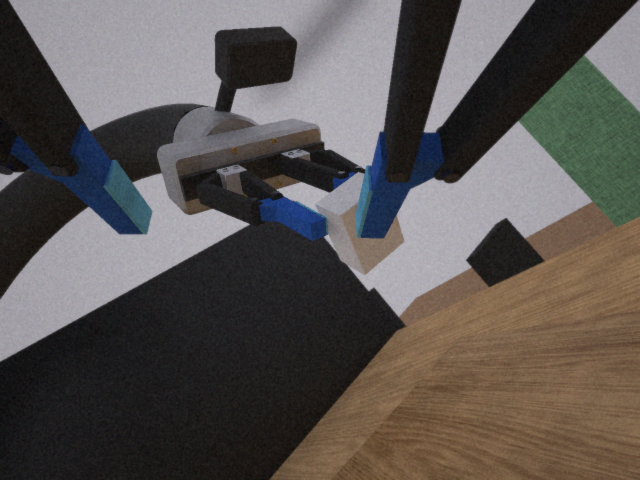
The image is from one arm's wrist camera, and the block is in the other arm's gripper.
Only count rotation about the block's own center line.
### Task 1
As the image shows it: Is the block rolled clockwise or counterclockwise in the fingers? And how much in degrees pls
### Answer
18° counterclockwise
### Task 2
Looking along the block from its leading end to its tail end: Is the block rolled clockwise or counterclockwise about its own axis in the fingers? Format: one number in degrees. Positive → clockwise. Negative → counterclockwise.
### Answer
-18
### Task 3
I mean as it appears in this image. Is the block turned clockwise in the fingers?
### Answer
No
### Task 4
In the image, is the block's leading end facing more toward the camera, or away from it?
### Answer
Toward
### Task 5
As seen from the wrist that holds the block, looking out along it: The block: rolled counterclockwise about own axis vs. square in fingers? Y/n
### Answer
No
